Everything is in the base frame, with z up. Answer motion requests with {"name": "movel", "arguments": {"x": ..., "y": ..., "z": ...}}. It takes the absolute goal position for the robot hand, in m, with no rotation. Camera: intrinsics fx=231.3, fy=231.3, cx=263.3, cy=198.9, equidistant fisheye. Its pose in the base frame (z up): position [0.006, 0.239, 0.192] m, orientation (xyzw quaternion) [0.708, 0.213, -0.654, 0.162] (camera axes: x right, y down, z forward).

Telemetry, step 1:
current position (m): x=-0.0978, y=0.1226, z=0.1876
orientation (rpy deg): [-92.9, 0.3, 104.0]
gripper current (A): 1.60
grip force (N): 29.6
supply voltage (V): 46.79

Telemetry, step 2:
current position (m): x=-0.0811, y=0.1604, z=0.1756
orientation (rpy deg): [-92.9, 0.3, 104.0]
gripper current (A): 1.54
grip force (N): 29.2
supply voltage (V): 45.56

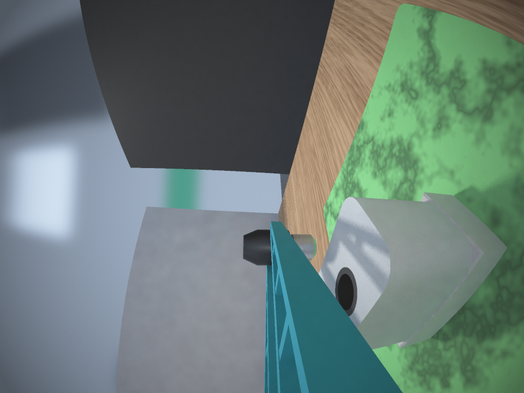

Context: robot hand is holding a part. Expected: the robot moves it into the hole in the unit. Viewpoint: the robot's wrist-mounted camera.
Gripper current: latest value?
1.54 A
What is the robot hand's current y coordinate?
0.1604
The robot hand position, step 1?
x=-0.0978, y=0.1226, z=0.1876
